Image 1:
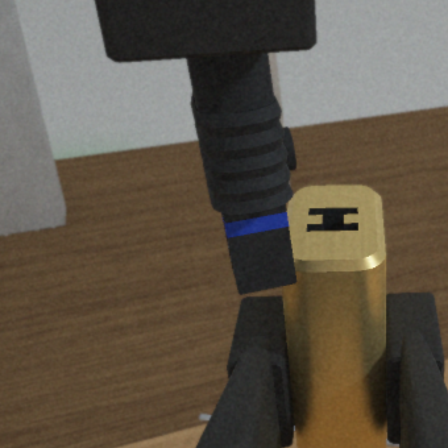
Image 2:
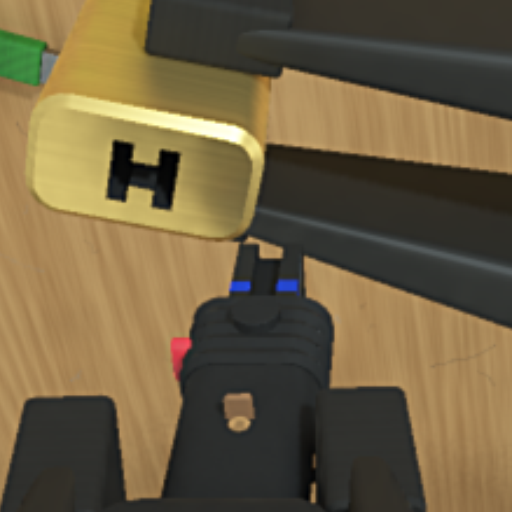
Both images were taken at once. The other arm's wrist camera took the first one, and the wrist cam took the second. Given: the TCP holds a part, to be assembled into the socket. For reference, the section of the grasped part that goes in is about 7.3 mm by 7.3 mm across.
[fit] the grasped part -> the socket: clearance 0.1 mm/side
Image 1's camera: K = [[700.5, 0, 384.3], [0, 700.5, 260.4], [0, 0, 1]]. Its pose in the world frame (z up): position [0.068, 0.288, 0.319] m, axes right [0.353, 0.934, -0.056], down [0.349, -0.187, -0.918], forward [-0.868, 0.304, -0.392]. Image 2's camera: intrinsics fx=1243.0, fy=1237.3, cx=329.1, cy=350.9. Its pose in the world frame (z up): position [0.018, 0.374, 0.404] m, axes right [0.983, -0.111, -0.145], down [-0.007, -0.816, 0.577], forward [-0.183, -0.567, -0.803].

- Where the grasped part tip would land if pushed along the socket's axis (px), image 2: (273, 265)
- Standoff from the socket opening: 0.0005 m
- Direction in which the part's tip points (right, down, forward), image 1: [0.07, 0.87, 0.48]
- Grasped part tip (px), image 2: (273, 268)

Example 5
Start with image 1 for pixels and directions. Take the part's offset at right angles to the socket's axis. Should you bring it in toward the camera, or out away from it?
Out away from it

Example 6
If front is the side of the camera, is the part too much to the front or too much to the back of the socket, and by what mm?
Too much to the front, 15.6 mm.
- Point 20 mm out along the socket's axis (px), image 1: (326, 87)

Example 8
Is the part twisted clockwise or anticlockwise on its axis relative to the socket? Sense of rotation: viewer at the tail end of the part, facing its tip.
Anticlockwise

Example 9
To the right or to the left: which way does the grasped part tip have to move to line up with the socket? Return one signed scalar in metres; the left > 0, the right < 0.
-0.0100
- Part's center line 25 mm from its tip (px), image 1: (230, 82)

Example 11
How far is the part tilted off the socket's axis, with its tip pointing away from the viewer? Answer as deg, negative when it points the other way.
-3

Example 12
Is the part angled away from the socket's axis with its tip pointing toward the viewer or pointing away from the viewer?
Toward
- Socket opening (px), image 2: (142, 176)

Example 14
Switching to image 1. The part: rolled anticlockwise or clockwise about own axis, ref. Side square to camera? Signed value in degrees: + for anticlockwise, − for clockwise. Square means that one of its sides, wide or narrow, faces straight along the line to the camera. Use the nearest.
4
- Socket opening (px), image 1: (332, 219)
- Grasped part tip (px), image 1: (264, 276)
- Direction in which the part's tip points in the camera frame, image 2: [0.05, -0.61, 0.79]
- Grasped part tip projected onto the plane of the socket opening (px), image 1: (264, 279)
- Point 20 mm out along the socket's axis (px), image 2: (118, 267)
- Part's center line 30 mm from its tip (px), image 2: (246, 437)

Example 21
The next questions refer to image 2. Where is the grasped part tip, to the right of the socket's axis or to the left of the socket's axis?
Right

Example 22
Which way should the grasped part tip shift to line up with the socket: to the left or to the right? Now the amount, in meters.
Left, 0.0164 m

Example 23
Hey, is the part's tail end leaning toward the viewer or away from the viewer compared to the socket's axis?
Away
